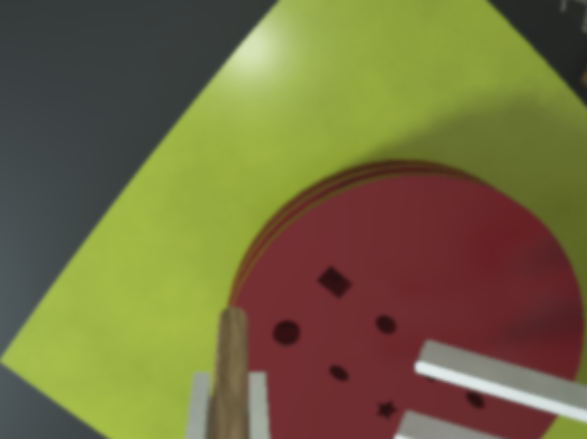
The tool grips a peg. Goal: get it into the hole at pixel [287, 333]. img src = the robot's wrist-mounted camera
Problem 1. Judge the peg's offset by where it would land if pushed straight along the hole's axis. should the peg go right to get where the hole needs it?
yes

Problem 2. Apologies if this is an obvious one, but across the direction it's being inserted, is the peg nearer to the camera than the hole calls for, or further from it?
nearer

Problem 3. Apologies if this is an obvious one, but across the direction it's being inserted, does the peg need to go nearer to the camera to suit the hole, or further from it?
further

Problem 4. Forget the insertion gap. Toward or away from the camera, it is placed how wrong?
Too much toward the camera
